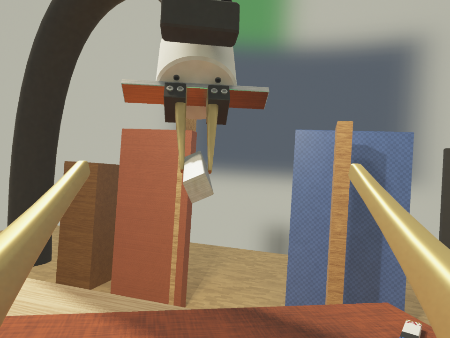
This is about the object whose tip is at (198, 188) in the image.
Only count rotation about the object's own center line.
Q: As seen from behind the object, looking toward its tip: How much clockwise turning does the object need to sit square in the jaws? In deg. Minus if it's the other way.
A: -25.0

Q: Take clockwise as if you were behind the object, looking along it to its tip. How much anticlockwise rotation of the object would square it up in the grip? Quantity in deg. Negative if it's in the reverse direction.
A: 25.0
